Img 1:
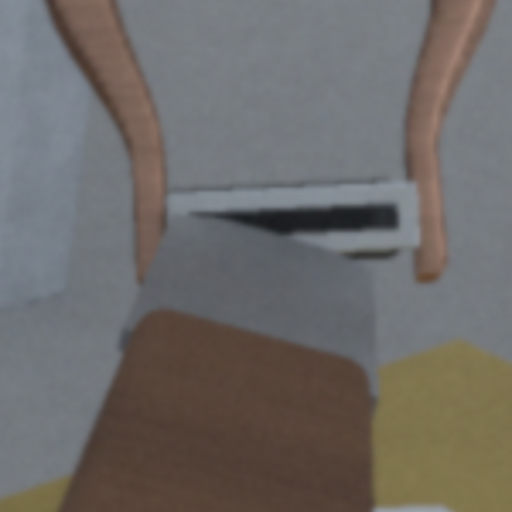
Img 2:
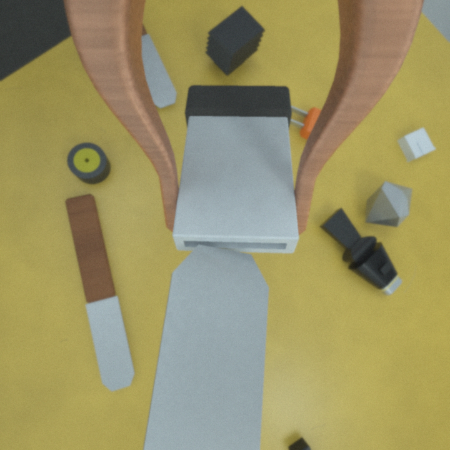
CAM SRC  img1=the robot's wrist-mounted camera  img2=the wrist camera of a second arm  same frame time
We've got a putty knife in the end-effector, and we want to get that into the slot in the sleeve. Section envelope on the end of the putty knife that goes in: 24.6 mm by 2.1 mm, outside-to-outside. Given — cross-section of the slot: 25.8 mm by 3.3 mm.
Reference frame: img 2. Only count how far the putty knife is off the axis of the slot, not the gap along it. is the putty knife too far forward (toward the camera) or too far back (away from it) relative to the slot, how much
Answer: too far back, 1.9 mm
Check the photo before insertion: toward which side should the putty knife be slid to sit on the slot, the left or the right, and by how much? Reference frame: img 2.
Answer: The right, 2.6 mm
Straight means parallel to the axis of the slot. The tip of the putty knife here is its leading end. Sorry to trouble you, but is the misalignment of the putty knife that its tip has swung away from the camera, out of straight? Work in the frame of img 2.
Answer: No
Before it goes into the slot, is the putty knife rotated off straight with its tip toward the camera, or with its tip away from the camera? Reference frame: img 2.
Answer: It's rotated with its tip toward the camera.
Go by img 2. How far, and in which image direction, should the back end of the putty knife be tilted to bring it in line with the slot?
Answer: 4° to the right
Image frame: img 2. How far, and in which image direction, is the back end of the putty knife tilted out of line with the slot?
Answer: 4° to the left
